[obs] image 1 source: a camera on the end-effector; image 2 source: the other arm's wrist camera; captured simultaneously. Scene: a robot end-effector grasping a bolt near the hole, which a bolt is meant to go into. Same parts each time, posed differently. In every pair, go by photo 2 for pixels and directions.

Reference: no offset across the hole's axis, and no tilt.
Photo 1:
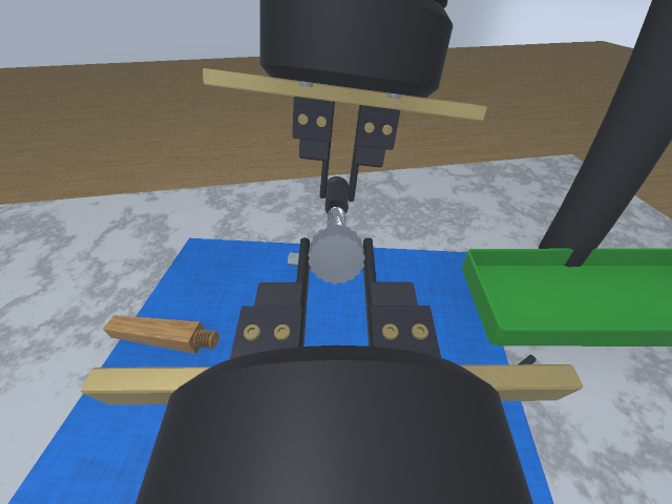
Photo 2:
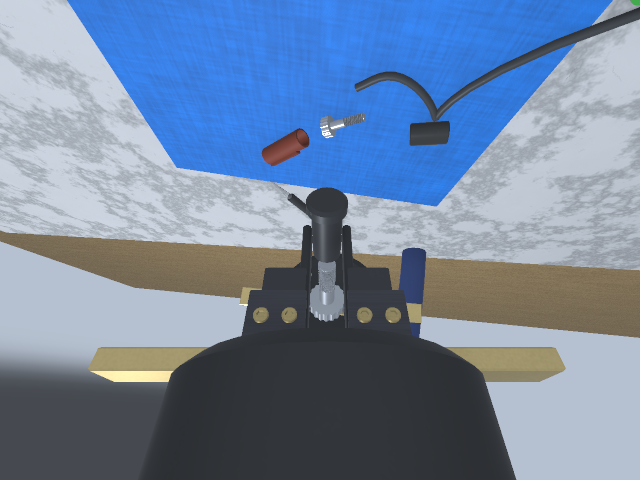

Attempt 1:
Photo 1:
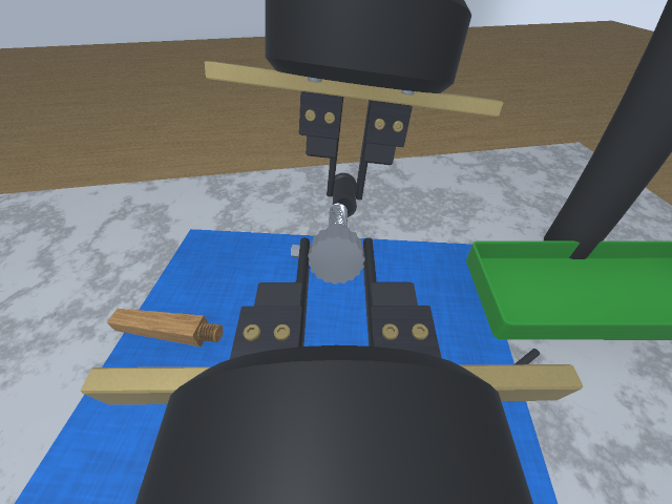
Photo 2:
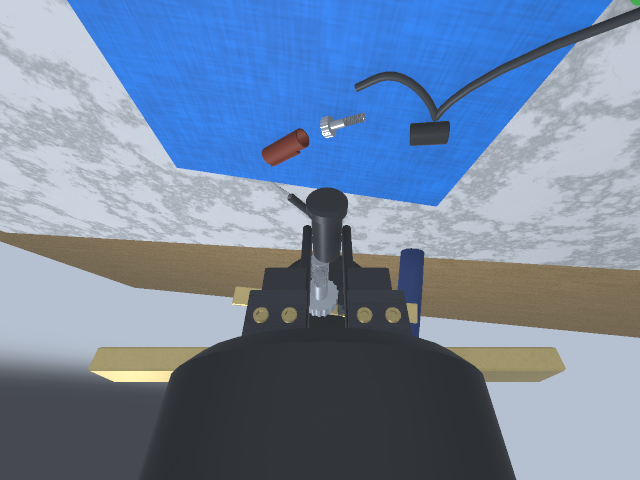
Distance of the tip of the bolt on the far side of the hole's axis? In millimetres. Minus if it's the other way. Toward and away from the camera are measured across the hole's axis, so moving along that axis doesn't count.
0.2
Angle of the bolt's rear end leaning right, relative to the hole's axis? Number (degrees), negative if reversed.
-1
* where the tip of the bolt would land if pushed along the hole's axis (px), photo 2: (319, 251)
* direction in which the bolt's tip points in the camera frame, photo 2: [0.02, -0.62, -0.79]

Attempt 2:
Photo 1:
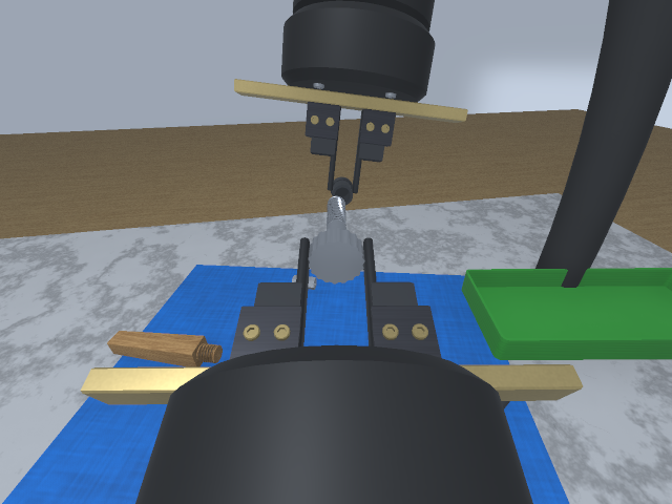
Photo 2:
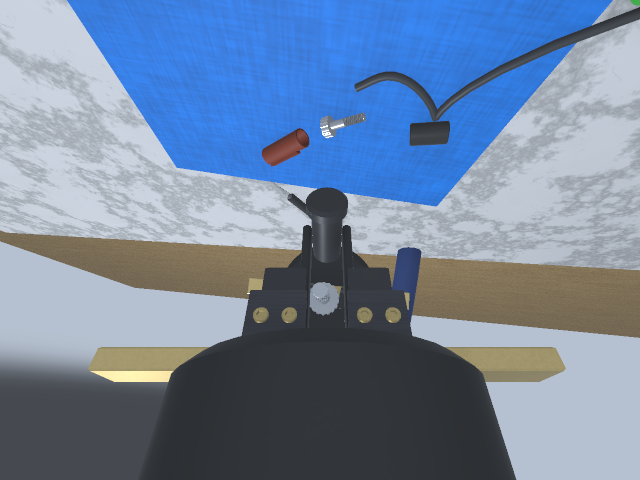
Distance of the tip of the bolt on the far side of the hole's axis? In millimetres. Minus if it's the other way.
-0.8
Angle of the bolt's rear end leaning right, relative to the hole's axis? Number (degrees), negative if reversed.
3
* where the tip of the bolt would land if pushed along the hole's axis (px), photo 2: (318, 253)
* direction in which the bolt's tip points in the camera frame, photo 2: [-0.04, -0.32, -0.95]

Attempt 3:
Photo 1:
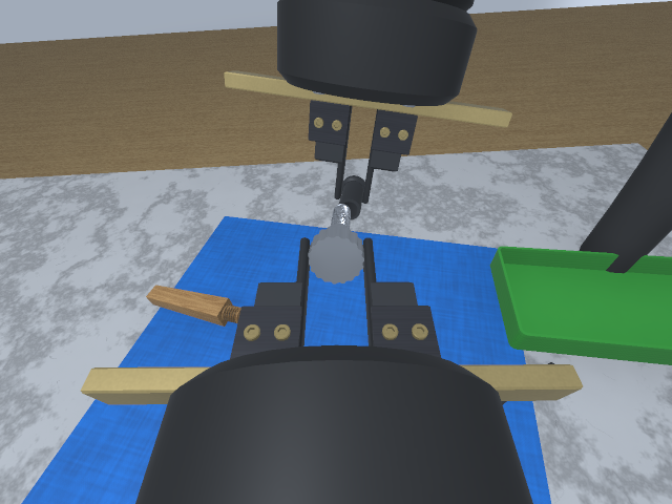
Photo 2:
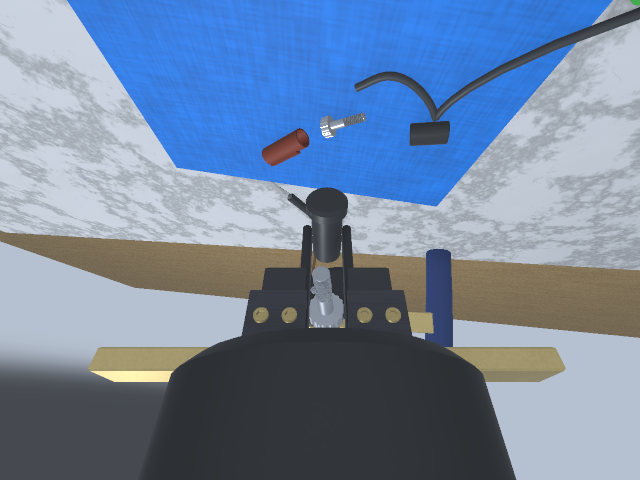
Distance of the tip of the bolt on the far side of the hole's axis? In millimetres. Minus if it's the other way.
-3.8
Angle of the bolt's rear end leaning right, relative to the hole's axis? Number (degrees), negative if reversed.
4
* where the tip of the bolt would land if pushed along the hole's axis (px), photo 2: (320, 259)
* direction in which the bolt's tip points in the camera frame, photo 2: [-0.06, -0.66, -0.75]
